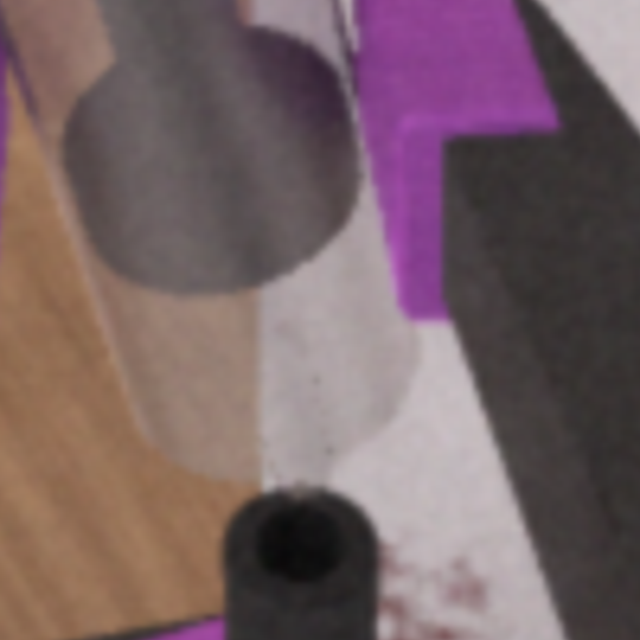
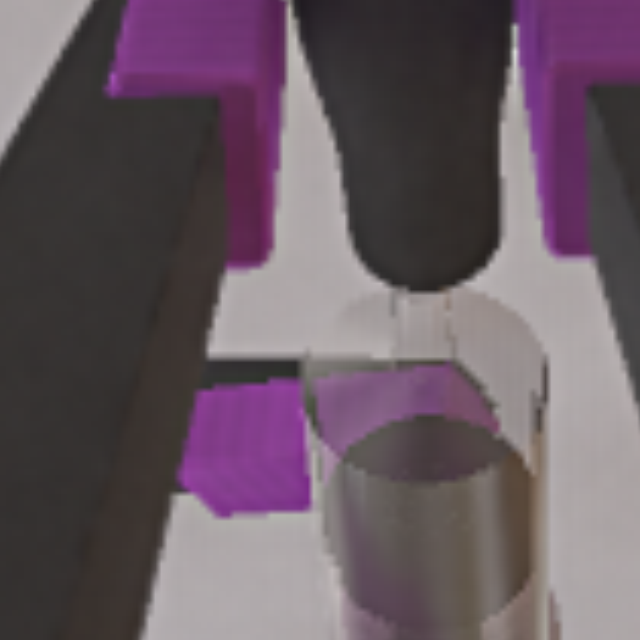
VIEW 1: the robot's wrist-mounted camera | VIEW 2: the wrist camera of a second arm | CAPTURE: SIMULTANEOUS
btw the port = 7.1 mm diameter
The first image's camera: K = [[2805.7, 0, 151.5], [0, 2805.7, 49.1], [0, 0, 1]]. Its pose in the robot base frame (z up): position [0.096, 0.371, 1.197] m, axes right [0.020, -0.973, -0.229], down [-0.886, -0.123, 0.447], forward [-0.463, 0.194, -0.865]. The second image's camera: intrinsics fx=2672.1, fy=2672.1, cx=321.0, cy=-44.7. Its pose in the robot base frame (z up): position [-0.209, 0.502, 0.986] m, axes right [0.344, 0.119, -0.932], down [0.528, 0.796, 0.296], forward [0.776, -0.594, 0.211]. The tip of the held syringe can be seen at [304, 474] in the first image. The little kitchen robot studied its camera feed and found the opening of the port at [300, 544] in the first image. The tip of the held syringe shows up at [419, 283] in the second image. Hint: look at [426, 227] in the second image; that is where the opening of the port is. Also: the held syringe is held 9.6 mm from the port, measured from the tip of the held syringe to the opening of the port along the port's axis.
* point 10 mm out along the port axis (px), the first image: [299, 460]
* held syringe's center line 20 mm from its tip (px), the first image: [252, 293]
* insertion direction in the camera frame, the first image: [0.04, 0.73, 0.68]
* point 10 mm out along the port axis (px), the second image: [432, 290]
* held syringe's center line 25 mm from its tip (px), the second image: [429, 466]
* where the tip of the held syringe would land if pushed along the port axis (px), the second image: [413, 222]
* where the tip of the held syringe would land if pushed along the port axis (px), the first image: [305, 555]

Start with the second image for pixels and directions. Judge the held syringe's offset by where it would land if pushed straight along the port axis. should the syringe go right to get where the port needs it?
yes

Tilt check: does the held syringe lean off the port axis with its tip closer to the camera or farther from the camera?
farther

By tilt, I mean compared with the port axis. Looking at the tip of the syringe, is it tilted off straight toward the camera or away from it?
Away
